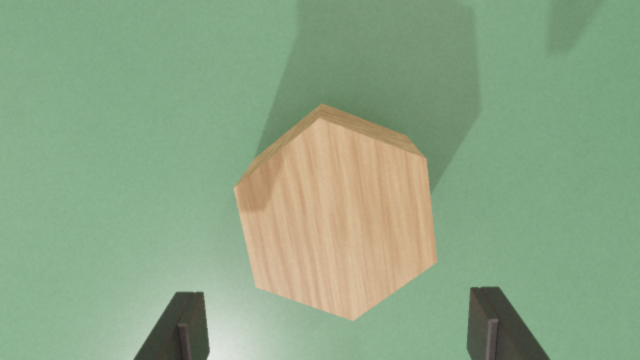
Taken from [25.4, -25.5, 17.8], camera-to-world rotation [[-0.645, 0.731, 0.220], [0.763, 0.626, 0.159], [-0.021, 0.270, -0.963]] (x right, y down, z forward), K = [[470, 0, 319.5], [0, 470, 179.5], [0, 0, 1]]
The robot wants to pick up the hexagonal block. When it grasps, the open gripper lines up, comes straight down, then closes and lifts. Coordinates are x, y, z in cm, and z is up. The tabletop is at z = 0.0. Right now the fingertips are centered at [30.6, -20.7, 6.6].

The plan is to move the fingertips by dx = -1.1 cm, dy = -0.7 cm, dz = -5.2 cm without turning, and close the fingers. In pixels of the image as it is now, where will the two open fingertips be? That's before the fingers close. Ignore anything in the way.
[245, 212] and [435, 208]

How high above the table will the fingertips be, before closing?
1.4 cm

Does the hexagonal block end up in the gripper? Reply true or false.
true
